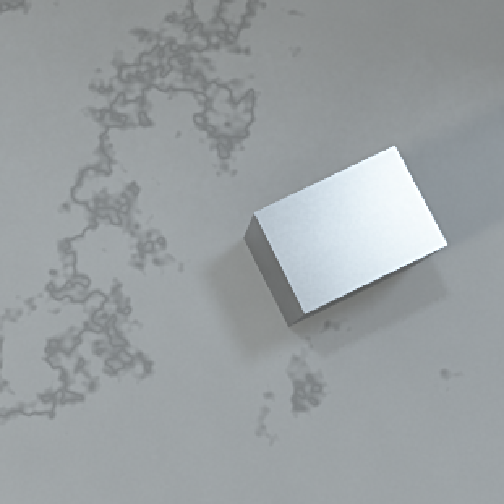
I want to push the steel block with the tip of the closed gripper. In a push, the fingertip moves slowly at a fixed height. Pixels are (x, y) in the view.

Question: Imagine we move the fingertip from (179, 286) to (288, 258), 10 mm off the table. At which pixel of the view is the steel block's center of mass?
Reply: (338, 241)

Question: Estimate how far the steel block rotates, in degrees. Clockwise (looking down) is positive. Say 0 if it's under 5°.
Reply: 0
